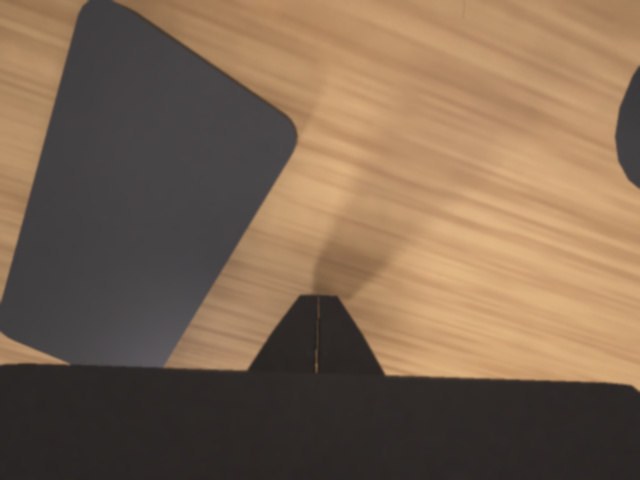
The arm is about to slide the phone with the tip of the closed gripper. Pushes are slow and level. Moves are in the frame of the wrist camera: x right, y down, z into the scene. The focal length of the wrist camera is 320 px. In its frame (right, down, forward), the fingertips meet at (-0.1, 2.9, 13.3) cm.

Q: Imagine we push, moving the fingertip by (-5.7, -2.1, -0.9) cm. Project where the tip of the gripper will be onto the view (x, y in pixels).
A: (170, 259)

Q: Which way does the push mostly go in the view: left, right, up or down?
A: left

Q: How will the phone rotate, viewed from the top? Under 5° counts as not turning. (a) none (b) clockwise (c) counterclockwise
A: a

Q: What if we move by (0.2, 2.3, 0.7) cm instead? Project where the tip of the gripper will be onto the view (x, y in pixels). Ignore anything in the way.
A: (322, 356)
